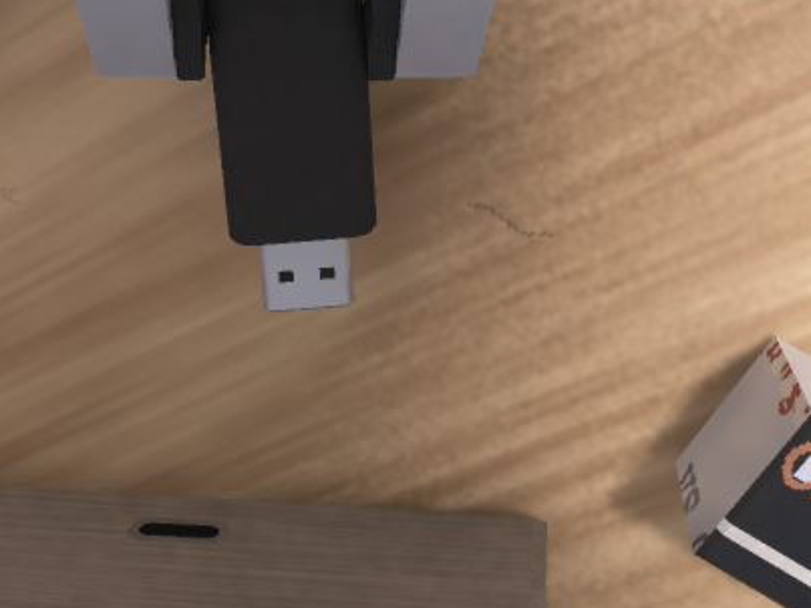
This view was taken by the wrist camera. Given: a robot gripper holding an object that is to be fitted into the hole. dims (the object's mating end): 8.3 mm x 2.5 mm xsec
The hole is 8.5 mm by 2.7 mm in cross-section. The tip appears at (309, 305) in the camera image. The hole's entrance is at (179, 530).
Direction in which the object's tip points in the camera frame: [0.09, 0.93, 0.35]
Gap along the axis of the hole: 25 mm
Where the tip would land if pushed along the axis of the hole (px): (320, 550)
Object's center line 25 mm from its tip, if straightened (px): (295, 20)

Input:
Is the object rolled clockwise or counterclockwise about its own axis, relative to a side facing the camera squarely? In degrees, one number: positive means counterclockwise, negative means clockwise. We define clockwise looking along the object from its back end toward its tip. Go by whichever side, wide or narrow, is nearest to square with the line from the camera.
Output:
-1

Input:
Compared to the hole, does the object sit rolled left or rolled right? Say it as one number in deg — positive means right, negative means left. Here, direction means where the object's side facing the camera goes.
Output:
+12

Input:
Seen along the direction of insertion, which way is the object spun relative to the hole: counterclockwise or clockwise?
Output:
It's spun counterclockwise.

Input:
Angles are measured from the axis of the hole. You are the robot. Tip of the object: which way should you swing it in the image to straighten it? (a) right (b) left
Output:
b

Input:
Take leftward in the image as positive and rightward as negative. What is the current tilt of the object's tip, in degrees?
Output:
-2°

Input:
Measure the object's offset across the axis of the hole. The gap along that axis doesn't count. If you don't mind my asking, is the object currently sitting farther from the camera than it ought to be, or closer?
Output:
closer

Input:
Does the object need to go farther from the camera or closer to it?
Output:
Farther from the camera, by 6 mm.
